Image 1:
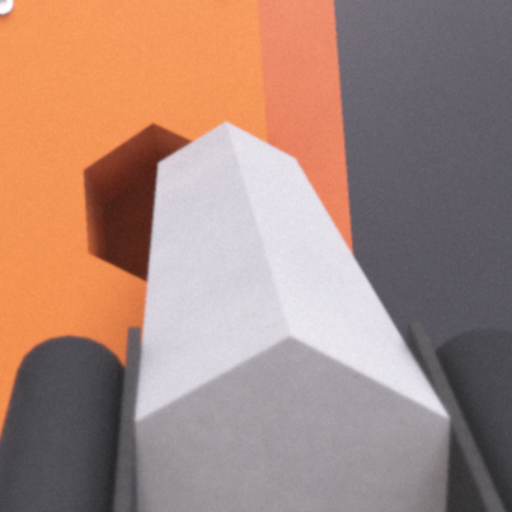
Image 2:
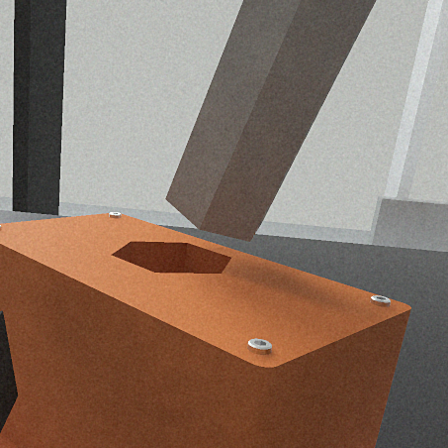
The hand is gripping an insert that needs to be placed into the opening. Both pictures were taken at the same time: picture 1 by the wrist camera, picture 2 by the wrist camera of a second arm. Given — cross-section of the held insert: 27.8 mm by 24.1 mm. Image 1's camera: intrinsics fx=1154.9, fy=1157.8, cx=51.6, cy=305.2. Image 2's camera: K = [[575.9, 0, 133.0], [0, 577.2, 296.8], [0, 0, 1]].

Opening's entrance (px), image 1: (158, 206)
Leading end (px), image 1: (226, 199)
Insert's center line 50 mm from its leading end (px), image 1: (241, 270)
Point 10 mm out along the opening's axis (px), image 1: (156, 197)
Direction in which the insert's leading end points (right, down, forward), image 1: [0.10, -0.28, 0.95]
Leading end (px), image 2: (214, 211)
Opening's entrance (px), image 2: (172, 256)
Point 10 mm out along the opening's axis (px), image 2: (176, 217)
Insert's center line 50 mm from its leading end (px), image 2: (305, 11)
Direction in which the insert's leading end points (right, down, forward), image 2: [-0.31, 0.77, 0.56]
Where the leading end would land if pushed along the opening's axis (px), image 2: (209, 251)
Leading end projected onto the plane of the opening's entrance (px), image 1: (225, 208)
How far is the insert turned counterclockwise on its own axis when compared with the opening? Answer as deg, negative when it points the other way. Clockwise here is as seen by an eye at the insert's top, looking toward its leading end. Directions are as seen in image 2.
-3
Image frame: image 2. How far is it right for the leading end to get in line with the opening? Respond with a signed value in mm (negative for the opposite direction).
-9
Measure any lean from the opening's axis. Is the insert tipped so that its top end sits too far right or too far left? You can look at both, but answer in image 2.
right
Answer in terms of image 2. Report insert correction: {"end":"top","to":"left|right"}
{"end":"top","to":"left"}
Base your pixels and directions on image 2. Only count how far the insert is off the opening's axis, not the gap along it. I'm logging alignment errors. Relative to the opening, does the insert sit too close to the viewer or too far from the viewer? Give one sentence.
It sits too far from the viewer.
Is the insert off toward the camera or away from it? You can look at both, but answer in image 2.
away
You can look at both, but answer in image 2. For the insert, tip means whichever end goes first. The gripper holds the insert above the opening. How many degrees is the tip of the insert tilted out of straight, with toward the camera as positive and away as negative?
-14°
